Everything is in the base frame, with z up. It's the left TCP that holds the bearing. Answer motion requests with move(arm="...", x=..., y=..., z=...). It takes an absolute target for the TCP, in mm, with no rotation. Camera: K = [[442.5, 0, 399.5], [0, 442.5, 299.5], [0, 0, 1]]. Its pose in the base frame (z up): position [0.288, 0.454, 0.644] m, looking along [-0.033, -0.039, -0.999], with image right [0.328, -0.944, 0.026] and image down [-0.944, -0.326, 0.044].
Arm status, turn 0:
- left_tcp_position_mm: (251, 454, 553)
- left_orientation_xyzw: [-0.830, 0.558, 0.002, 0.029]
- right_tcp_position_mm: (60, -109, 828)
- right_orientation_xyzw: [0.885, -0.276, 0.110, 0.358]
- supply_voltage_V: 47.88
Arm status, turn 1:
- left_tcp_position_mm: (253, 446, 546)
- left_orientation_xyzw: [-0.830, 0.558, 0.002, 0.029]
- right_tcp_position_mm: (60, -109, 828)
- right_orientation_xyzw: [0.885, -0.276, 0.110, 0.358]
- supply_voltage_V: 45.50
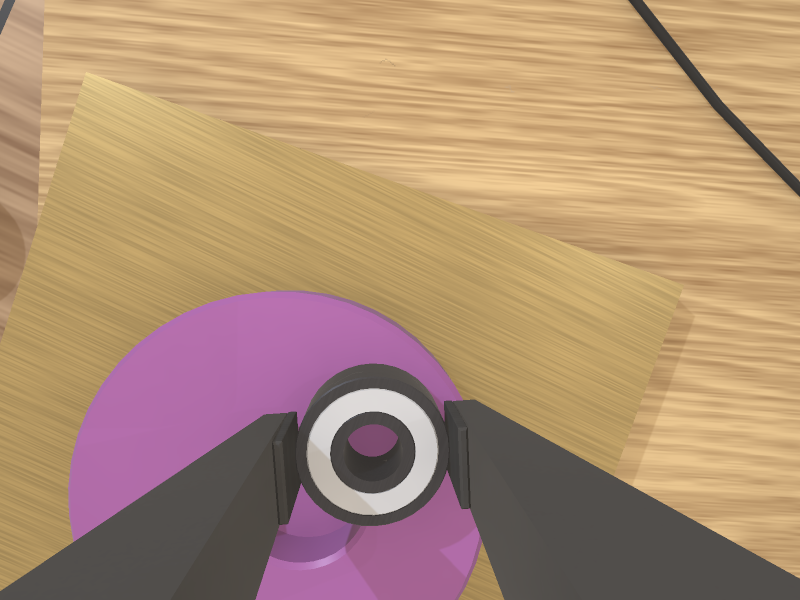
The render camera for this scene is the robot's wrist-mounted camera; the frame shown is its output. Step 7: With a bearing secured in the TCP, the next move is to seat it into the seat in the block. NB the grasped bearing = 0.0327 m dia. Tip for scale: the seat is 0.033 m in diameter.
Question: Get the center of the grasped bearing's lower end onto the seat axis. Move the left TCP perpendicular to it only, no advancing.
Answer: move(arm="left", x=231, y=457, z=546)

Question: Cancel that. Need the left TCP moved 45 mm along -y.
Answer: move(arm="left", x=253, y=401, z=546)
